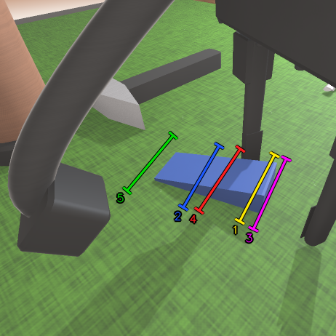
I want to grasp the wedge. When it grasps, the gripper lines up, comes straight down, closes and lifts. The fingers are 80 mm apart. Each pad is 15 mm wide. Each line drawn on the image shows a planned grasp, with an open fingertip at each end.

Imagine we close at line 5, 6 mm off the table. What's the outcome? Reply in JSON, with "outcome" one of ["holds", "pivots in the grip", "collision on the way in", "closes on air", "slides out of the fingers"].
{"outcome": "closes on air"}
